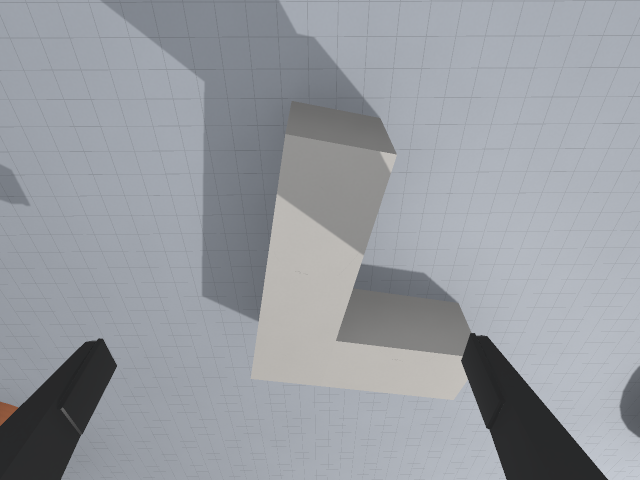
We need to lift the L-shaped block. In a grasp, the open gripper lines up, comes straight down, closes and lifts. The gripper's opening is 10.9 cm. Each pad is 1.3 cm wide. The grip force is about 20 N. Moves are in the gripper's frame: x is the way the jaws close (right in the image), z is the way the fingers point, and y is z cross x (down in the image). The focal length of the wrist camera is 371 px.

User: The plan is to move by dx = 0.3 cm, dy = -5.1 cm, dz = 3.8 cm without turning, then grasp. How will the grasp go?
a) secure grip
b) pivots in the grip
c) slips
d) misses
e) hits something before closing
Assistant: a
